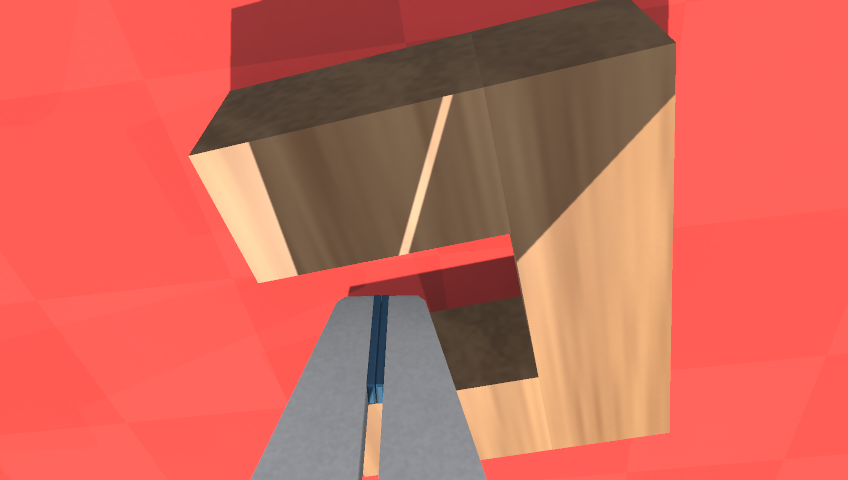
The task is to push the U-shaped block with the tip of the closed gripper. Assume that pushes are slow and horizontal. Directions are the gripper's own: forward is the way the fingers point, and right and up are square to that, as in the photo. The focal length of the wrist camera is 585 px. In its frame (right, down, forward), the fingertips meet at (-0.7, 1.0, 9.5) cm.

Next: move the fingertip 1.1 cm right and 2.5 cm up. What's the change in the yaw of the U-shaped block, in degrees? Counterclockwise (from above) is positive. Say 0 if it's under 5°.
-14

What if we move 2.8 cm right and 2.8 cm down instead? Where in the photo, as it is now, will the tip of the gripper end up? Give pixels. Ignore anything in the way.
(535, 407)
